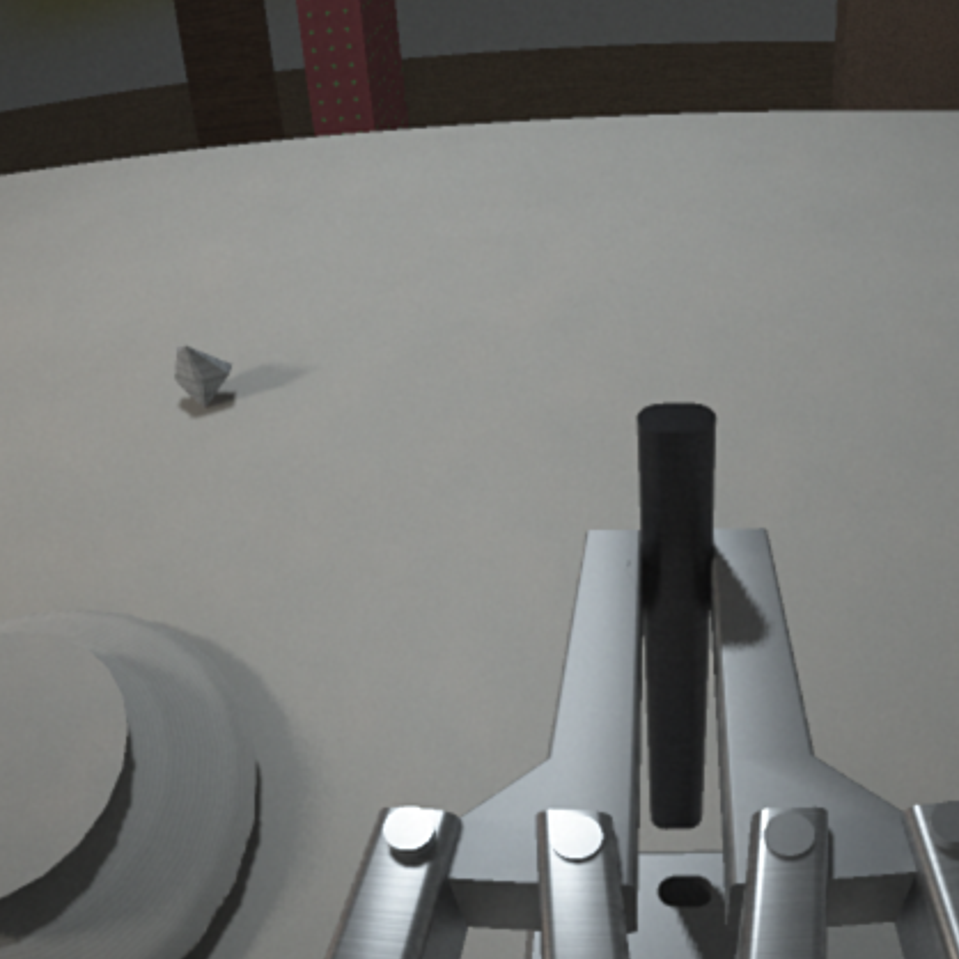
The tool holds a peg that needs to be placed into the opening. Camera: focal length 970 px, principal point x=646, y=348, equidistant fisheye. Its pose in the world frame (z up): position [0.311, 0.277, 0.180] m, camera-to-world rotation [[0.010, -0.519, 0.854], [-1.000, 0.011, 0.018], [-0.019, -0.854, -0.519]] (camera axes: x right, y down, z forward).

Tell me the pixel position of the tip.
x=676, y=815
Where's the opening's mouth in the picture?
x=685, y=891
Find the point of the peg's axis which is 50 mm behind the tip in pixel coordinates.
x=676, y=613
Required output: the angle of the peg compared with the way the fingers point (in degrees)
90 degrees
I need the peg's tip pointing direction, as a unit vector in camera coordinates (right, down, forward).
[0.02, 0.86, 0.52]
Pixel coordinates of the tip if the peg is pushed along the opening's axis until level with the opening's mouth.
x=676, y=854
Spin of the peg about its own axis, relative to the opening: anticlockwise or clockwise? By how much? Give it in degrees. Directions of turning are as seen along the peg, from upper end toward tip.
0 degrees
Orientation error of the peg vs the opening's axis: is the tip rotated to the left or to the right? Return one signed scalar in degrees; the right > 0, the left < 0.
0
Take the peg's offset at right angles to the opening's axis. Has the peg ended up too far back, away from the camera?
Yes
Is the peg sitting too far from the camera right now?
Yes
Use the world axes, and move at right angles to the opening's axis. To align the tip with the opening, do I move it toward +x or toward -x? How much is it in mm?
-x, 7.6 mm
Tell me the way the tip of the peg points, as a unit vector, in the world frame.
[0.00, 0.00, -1.00]
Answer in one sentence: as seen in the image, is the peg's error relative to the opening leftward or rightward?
Its error is leftward.
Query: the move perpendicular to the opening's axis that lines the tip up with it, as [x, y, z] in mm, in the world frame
[-7.6, -1.6, 0.0]
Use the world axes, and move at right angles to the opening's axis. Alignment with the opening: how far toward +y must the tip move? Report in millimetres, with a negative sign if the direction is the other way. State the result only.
-1.6
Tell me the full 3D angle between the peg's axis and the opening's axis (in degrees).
0 degrees
